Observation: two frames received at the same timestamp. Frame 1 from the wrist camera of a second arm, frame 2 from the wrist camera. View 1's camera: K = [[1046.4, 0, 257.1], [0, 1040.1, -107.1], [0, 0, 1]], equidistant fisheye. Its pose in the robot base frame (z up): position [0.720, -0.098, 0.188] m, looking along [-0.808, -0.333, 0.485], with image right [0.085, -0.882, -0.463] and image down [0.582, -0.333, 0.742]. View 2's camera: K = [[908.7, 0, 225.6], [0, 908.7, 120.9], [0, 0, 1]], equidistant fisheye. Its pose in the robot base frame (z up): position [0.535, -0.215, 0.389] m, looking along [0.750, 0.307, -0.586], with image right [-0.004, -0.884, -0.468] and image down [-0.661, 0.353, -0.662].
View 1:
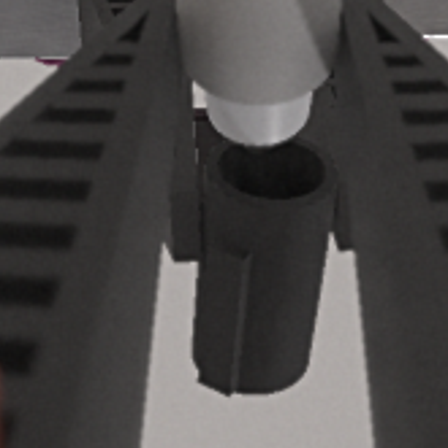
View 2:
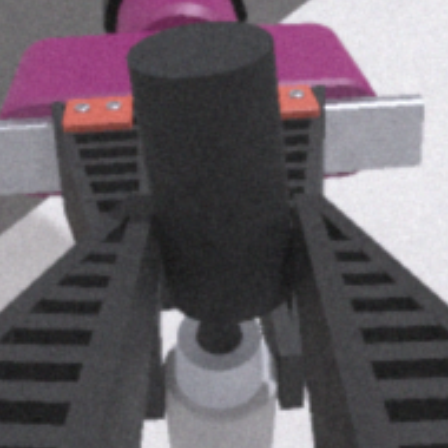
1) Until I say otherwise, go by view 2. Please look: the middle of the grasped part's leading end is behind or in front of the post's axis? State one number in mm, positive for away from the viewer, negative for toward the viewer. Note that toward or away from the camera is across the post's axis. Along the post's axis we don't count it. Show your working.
Leading end at (231, 285), post at (218, 309)
Gap along the axis ≈ 6.4 mm
Pushed straight on, it lands at (231, 309)
Its miss has a component of 0.4 px away from the viewer
Scale that way ≈ 4.99 px/mm
Offset = 0.4 / 4.99 = 0.1 mm
Answer: +0.1
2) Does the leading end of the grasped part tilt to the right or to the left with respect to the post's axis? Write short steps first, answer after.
Leading end at (231, 285)
30 mm back along its center line: (208, 110)
If it were straight, that would be at (231, 143)
The difference has a component of 23.5 px to the left
At about 7.41 px/mm, that's 23.5 / 7.41 = 3.2 mm
Its rear end leans asin(3.2 / 30) = 6° that way, so its leading end points to the right
Answer: right
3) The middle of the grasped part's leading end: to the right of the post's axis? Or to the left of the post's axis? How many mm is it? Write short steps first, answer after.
Leading end at (231, 285), post at (218, 309)
Gap along the axis ≈ 6.4 mm
Pushed straight on, it lands at (231, 309)
Its miss has a component of 12.9 px to the right
Scale that way ≈ 6.25 px/mm
Offset = 12.9 / 6.25 = 2.1 mm
Answer: right, 2.1 mm
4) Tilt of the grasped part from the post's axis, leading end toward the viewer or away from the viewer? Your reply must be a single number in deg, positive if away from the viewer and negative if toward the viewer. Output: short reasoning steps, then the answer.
Leading end at (231, 285)
30 mm back along its center line: (208, 110)
If it were straight, that would be at (231, 143)
The difference has a component of 40.3 px away from the viewer
At about 4.96 px/mm, that's 40.3 / 4.96 = 8.1 mm
Its rear end leans asin(8.1 / 30) = 16° that way, so its leading end points toward the viewer
Answer: -16
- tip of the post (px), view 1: (258, 140)
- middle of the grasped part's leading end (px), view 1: (272, 167)
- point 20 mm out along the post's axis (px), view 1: (258, 221)
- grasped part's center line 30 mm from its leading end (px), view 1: (255, 313)
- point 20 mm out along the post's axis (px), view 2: (217, 227)
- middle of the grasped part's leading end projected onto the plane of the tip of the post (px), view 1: (272, 140)
